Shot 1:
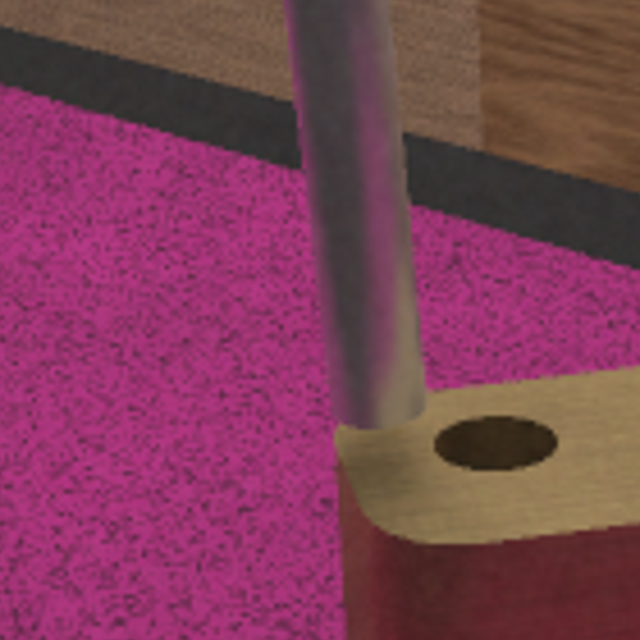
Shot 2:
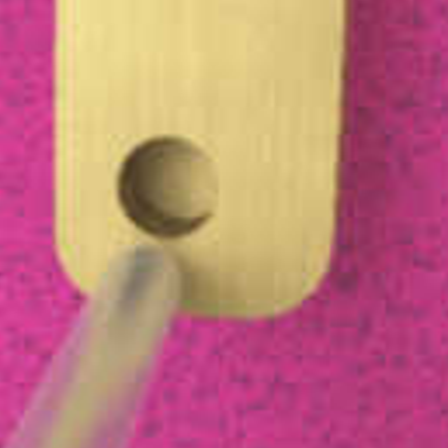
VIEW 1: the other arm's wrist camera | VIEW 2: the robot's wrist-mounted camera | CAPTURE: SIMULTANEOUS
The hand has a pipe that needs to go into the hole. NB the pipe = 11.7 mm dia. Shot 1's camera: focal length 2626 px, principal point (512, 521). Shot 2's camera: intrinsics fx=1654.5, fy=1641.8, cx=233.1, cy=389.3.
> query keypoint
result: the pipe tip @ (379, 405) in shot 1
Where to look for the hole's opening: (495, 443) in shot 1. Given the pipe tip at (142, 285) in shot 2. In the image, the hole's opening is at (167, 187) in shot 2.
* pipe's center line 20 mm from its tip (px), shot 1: (363, 256)
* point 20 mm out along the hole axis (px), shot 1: (491, 292)
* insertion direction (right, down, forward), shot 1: [0.02, 0.88, 0.47]
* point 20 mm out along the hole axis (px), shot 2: (147, 206)
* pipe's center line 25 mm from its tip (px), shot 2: (121, 331)
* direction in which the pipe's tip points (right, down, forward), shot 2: [0.06, -0.30, 0.95]
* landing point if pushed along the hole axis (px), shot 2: (147, 278)
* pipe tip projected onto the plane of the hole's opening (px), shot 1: (381, 447)

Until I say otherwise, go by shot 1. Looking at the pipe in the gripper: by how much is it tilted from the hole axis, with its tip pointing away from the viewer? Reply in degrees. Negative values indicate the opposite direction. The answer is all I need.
2.9

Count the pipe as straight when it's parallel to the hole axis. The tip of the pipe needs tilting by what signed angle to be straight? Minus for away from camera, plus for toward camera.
+2.9°

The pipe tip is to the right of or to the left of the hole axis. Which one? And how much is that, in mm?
14.0 mm left

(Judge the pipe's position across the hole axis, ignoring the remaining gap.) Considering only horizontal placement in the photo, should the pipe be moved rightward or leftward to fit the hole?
It should be moved rightward.
